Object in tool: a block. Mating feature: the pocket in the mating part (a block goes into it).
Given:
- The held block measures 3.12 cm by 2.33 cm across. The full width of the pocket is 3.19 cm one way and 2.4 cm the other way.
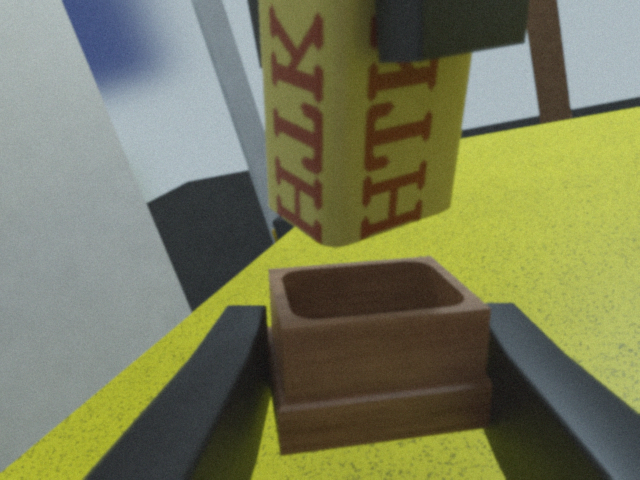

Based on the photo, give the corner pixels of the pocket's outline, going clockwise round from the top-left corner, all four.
(279, 271), (425, 259), (473, 304), (293, 321)
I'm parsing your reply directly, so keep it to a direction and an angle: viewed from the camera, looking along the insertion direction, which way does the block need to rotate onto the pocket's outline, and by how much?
clockwise 24°
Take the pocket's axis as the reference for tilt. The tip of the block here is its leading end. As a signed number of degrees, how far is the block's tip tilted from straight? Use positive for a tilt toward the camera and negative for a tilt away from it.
-12°
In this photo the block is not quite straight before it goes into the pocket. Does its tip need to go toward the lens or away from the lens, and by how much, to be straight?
Toward the lens, 12°
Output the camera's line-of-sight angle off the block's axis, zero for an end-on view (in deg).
64 degrees
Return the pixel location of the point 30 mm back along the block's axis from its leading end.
(367, 43)
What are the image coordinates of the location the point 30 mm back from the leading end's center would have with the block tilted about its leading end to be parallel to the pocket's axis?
(360, 41)
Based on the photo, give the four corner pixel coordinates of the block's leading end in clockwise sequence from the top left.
(264, 204), (382, 171), (456, 207), (329, 252)
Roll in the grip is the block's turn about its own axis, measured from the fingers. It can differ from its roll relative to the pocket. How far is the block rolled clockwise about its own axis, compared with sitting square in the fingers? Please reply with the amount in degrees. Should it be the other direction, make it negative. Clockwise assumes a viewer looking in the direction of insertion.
+1
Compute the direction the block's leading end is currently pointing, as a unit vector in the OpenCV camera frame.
[0.00, 0.87, 0.50]
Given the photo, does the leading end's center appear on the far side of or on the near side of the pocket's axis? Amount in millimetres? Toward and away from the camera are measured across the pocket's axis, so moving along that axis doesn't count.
Far side, 6.1 mm
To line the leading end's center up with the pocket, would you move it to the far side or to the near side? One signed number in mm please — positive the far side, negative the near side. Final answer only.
-6.1
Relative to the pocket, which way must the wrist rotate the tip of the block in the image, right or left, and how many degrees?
Right, 2 degrees
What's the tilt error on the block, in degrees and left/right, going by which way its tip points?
2° left
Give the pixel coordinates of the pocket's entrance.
(368, 286)
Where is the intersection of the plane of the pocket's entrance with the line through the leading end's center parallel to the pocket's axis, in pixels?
(359, 274)
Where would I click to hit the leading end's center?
(359, 206)
